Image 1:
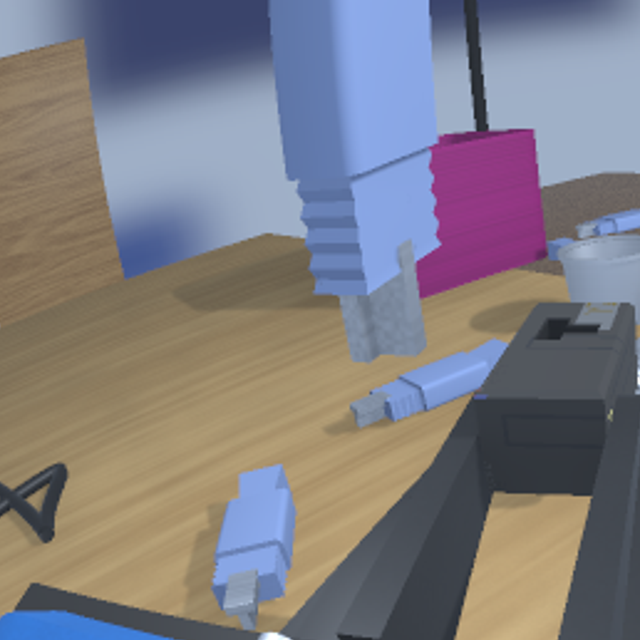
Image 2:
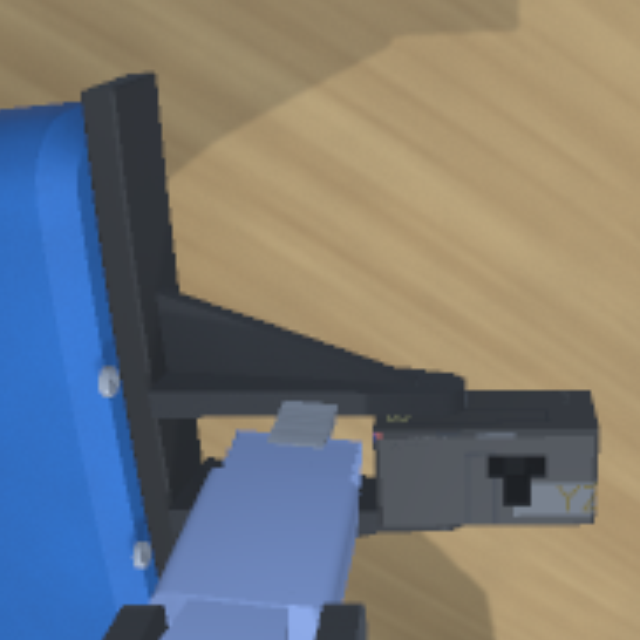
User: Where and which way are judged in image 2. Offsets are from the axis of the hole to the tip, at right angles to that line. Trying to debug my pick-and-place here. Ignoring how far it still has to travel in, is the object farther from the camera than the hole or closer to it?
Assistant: Closer

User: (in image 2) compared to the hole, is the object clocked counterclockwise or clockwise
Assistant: clockwise

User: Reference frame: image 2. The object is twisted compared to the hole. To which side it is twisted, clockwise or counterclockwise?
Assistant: Clockwise

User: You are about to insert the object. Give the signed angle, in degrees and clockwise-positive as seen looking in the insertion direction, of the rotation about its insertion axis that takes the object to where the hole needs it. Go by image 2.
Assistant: -7°

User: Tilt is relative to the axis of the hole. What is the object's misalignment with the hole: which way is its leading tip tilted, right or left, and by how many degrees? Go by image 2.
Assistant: Right, 2 degrees

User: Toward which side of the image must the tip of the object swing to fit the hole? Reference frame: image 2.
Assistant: Left

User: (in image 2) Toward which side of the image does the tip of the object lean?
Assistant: Right

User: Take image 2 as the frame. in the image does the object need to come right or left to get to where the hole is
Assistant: right

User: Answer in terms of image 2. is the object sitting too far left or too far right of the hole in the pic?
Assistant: too far left
